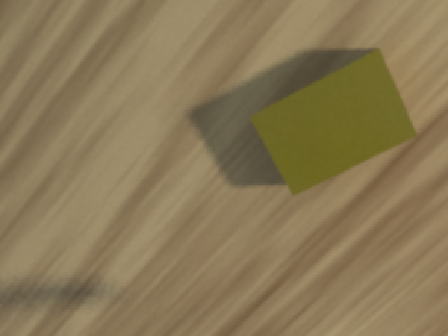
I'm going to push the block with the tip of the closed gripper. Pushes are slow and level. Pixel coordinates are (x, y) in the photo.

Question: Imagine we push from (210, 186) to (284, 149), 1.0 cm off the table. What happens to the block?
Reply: It slides along with almost no turn.
